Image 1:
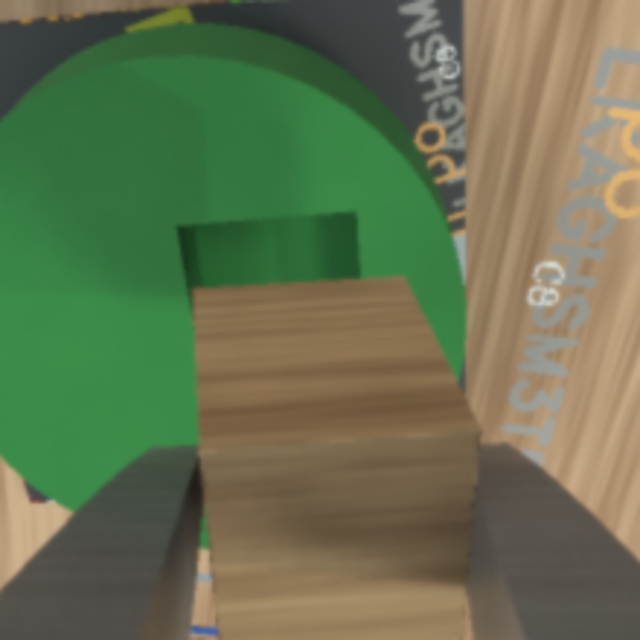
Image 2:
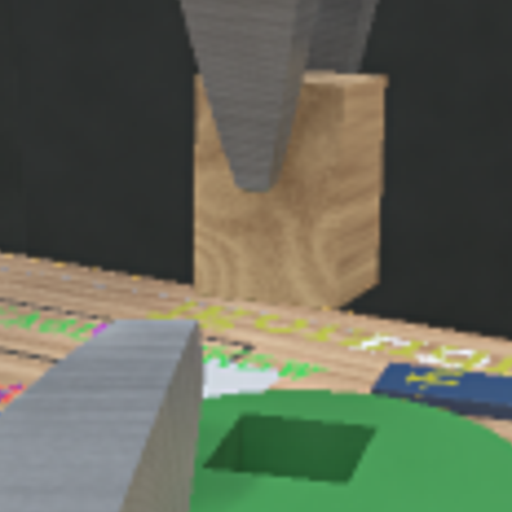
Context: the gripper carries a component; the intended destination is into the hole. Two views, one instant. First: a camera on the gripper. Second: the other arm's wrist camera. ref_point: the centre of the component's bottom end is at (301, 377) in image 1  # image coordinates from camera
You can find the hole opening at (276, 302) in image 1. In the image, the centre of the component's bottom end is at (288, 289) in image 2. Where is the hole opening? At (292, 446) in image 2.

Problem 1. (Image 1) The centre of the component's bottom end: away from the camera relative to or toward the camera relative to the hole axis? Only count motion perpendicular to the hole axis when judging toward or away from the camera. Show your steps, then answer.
Image 1: leading end at (301, 377), hole at (276, 302)
Image 2: leading end at (288, 289), hole at (292, 446)
Let g be the gap along the axis, d the offset away from image 1's camera, and s the offset to the right in image 1
s ≈ 4.9 mm
In image 1 it looks 10.2 mm out along the axis: 0.42 g + 0.91 d - 0.03 s = 10.2
In image 2 it looks 32.2 mm out along the axis: 0.91 g - 0.16 d + 0.37 s = 32.2
Solving: g = 32.7 mm, d = -3.7 mm
So: Toward
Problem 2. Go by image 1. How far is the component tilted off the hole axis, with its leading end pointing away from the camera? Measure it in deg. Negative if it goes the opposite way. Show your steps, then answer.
Leading end at (301, 377)
30 mm back along its center line: (327, 489)
If it were straight, that would be at (297, 495)
The difference has a component of 6.9 px toward the camera
At about 6.74 px/mm, that's 6.9 / 6.74 = 1.0 mm
Its tail end leans asin(1.0 / 30) = 2° that way, so its leading end points away from the camera
So: 2
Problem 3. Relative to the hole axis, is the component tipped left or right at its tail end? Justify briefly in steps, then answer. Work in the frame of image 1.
Leading end at (301, 377)
30 mm back along its center line: (327, 489)
If it were straight, that would be at (297, 495)
The difference has a component of 29.8 px right
At about 8.22 px/mm, that's 29.8 / 8.22 = 3.6 mm
Its tail end leans asin(3.6 / 30) = 7° that way, so its leading end points left
So: Right
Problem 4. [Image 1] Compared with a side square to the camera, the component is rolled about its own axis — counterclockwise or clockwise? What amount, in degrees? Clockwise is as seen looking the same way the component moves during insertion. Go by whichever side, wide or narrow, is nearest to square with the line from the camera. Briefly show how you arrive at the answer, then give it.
Across its leading end, its midline runs from (201, 384) to (400, 370)
Square to the camera, that would run from (204, 399) to (399, 354)
So it's rolled about 10° clockwise
So: 10° clockwise
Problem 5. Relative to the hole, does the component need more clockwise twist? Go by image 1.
No.
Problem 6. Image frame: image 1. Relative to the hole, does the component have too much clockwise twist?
Yes.
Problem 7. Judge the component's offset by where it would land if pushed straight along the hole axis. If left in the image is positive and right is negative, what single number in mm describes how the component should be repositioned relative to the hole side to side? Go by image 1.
+4.9 mm
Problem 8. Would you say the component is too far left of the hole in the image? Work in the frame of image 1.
No
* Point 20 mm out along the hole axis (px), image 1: (271, 356)
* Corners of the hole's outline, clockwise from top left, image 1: (176, 226), (356, 211), (367, 372), (203, 384)
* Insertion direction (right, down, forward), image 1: [0.00, -0.58, 0.81]
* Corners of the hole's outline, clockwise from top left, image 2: (242, 412), (378, 427), (347, 484), (201, 468)
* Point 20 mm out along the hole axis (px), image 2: (293, 357)
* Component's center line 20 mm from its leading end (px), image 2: (290, 192)
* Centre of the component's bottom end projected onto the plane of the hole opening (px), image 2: (286, 435)
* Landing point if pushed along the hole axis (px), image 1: (305, 286)
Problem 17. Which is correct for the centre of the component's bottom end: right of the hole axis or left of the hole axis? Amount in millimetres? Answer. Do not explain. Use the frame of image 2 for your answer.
1.2 mm left
